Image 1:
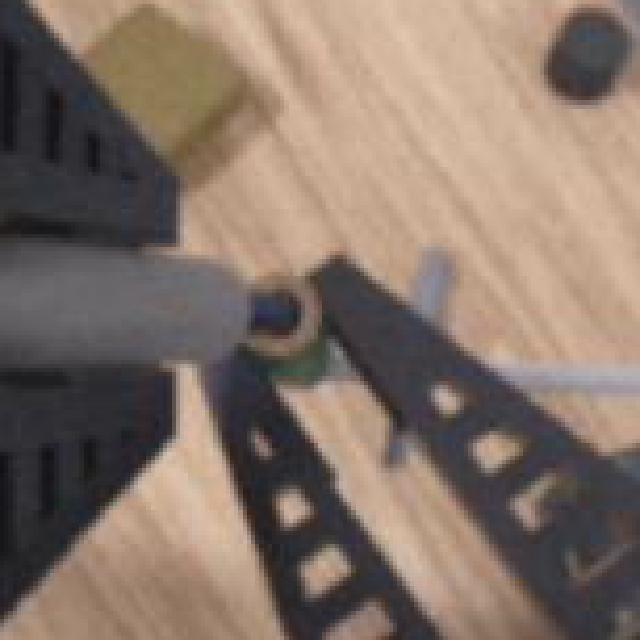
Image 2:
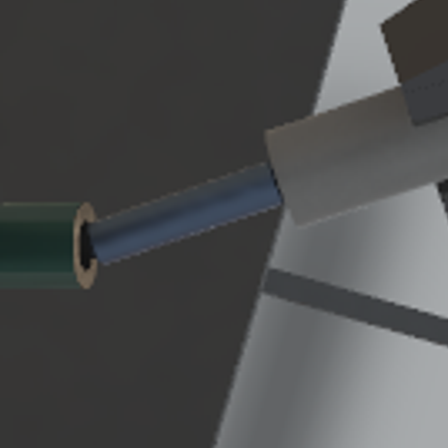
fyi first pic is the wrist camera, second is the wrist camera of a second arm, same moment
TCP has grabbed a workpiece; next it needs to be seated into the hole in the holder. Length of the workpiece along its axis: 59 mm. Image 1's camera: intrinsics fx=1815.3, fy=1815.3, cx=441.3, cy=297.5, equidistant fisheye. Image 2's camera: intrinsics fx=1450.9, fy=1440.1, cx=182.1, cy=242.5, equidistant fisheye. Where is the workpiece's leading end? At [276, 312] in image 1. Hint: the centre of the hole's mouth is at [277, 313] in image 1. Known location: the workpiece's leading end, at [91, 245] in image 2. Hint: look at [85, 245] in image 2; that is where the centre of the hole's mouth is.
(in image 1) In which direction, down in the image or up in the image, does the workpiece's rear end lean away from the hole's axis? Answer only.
Down
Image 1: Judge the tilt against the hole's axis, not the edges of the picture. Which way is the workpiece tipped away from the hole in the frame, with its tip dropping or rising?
rising
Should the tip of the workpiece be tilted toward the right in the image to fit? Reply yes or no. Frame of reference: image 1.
no
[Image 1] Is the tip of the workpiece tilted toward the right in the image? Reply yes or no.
yes
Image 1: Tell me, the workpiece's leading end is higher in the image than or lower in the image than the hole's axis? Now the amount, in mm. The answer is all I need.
0 mm
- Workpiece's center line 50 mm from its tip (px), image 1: [11, 303]
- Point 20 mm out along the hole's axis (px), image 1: [255, 267]
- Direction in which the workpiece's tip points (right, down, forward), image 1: [0.27, 0.02, 0.96]
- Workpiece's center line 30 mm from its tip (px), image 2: [415, 135]
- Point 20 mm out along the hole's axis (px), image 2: [310, 245]
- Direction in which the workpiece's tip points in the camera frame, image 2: [-0.93, 0.32, 0.19]
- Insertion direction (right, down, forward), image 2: [-0.97, 0.00, 0.22]
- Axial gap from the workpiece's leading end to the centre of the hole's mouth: 1 mm
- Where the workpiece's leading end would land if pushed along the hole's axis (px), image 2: [85, 245]
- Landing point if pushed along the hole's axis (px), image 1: [277, 313]
